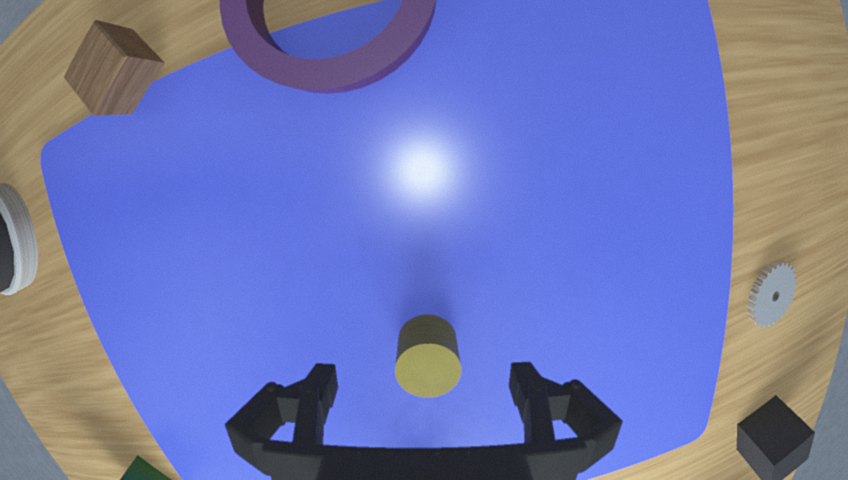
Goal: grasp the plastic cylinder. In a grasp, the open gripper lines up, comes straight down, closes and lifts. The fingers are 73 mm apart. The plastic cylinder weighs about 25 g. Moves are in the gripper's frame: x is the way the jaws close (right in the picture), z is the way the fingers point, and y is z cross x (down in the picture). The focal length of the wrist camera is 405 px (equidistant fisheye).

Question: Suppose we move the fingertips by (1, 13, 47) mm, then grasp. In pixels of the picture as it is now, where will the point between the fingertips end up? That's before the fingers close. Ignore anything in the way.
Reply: (424, 345)

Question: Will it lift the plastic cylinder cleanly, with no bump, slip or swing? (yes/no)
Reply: yes

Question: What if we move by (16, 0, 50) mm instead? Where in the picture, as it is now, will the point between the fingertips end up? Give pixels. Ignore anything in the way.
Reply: (453, 321)

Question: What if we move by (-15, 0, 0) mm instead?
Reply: (387, 377)

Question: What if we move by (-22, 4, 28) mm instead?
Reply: (377, 350)

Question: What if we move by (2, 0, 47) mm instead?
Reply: (427, 324)

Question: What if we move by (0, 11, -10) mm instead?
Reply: (423, 412)

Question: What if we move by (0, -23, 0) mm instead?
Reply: (422, 329)

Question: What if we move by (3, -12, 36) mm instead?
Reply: (428, 313)
